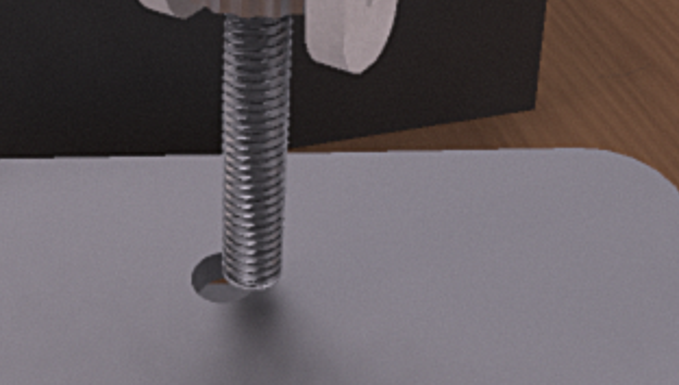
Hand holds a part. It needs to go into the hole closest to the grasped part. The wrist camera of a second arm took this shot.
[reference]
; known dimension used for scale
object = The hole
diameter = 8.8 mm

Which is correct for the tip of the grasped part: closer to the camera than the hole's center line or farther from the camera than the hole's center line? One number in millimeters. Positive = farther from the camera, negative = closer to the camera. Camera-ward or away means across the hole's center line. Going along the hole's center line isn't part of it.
-2.8
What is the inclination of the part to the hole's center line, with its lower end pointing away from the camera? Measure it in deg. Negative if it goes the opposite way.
-10
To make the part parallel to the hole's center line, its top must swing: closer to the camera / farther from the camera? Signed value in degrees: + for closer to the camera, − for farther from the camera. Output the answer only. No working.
10
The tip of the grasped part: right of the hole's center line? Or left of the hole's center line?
Right
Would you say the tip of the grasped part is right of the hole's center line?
Yes
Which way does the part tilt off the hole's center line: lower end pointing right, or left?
Left
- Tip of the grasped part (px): (252,272)
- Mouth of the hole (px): (223,277)
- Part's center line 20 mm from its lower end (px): (255,142)
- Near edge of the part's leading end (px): (254,292)
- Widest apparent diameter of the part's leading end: 59 px
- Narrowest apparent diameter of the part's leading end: 38 px
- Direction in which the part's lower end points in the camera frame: [0.03, 0.89, 0.45]
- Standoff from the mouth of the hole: 3.6 mm
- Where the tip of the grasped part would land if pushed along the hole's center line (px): (253,291)
